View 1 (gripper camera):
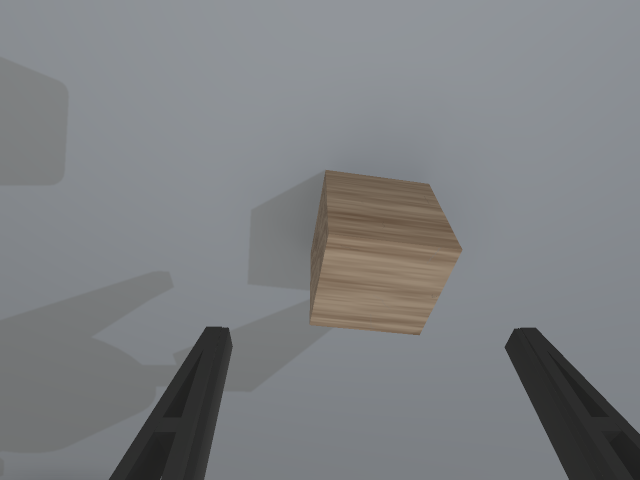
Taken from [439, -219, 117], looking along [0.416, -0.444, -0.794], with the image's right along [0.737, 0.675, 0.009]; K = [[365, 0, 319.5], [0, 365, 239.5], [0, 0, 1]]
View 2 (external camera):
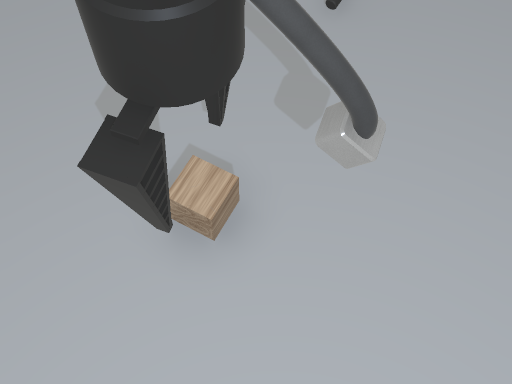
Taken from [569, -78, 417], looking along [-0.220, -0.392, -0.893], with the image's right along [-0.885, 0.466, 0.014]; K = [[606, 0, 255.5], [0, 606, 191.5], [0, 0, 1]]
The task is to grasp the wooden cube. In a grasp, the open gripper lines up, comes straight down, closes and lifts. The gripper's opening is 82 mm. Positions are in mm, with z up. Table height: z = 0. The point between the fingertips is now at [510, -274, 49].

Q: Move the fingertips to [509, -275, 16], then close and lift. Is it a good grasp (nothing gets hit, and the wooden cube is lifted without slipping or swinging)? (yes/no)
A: yes

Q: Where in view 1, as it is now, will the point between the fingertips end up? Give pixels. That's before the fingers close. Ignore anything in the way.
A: [355, 263]

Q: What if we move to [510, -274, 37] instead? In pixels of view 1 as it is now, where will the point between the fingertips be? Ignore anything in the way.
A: [366, 306]

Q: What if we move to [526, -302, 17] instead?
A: [337, 324]

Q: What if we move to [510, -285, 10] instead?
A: [337, 269]
